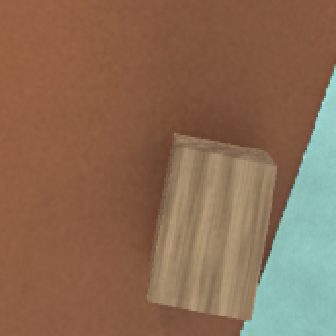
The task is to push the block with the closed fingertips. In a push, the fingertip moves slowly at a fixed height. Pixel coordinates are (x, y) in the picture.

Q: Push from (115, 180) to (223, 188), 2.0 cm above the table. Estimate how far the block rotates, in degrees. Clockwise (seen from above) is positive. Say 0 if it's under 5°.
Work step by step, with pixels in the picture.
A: In the picture, it goes mostly right.
The center of mass is at (209, 220).
The push's line passes above the center of mass.
Pushing right, above the center of mass, turns it clockwise.
Answer: 42
